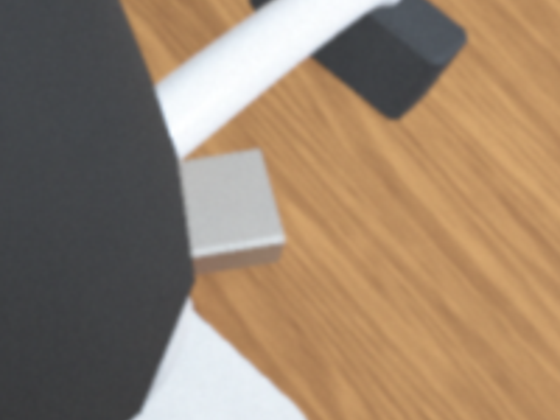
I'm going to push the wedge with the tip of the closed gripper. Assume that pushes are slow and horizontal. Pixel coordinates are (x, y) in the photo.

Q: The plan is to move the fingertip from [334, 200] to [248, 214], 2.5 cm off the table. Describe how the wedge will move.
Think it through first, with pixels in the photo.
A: In the photo, it goes mostly left.
The center of mass is at [213, 223]. Projected to the push's height, it's at [212, 218].
The push's line passes through the center of mass.
Pushing left, through the center of mass, slides it with almost no turn.
Answer: It slides along with almost no turn.
